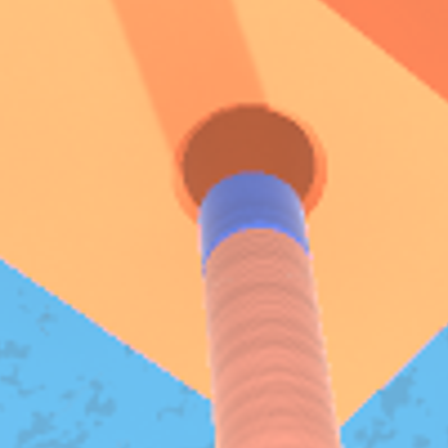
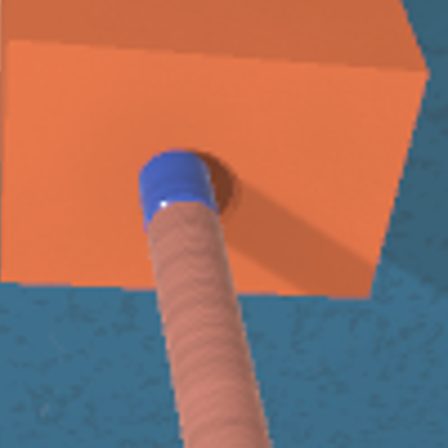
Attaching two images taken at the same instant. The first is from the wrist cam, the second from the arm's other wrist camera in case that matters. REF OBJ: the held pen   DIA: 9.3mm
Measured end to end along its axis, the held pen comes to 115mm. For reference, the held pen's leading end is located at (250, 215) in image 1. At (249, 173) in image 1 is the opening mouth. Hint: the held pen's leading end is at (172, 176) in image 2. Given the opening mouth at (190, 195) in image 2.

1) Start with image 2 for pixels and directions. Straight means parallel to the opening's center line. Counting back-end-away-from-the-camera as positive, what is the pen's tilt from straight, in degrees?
2 degrees
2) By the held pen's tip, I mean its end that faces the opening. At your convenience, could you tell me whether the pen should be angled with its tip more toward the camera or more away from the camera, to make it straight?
Away
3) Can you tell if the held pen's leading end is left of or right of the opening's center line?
Left
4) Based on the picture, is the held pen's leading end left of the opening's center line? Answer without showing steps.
Yes
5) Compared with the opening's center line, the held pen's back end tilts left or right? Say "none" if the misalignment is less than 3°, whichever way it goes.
none
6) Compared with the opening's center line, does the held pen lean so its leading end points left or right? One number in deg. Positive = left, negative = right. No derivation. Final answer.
2
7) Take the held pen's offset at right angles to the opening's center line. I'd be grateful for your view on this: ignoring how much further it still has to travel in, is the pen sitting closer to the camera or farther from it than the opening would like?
closer
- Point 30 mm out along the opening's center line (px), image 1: (275, 361)
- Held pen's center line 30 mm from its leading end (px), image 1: (271, 392)
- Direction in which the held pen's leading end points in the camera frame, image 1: [-0.06, -0.57, 0.82]
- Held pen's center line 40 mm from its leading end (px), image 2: (216, 389)
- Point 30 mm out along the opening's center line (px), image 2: (214, 343)
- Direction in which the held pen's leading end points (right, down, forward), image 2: [-0.16, -0.76, 0.63]
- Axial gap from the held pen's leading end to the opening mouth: 0.3 mm
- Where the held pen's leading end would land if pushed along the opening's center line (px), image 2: (172, 174)
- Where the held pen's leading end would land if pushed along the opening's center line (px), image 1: (250, 213)
